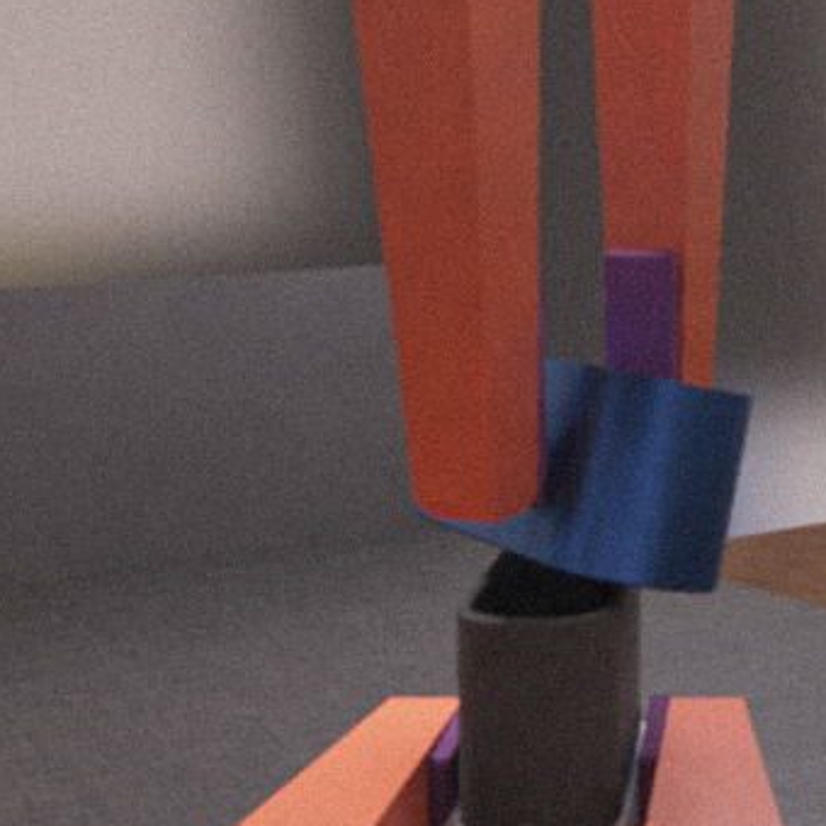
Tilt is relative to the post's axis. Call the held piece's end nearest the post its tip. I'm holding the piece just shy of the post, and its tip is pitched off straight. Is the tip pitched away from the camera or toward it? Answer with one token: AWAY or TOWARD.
TOWARD
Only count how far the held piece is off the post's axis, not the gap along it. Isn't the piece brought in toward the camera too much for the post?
No
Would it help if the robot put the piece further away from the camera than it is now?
No
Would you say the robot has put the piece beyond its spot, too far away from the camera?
Yes
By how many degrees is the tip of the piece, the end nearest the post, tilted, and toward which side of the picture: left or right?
11° to the left
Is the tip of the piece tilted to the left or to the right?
The tip is tilted to the left.
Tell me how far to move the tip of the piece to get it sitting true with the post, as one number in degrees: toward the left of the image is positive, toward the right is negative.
-11°
